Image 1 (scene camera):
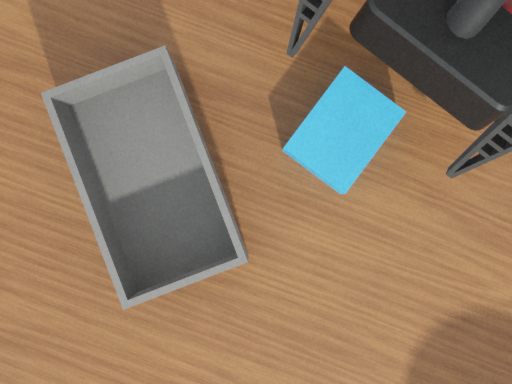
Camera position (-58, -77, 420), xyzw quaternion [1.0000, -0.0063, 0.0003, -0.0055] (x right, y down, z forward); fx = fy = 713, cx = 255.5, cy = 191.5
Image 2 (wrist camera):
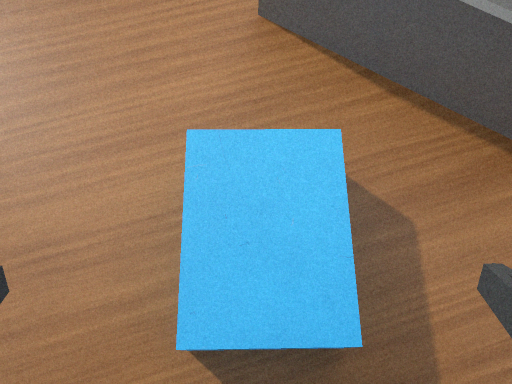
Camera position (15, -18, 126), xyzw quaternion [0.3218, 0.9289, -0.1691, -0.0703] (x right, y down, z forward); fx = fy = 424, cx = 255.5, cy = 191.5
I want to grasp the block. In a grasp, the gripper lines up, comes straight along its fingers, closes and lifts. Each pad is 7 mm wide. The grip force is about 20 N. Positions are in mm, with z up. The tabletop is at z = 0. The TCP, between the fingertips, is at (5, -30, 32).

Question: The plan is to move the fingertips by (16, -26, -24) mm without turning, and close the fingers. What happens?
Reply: A finger hits the block on the way in.

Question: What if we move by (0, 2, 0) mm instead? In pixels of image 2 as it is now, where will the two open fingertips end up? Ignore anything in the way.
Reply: (9, 284) and (485, 281)
